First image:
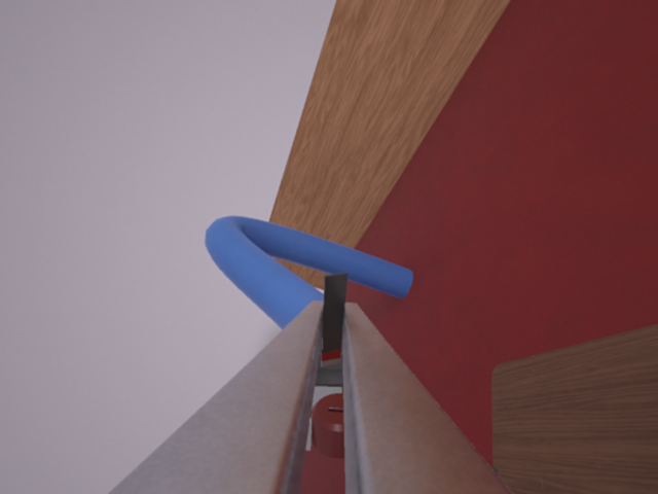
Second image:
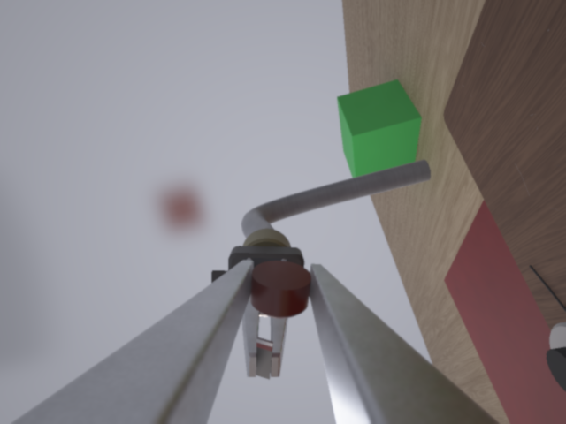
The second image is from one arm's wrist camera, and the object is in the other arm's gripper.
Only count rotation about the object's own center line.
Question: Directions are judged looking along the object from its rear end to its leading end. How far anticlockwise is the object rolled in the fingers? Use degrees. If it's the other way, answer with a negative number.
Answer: 17

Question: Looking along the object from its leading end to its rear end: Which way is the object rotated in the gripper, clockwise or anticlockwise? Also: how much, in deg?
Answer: Clockwise, 17°
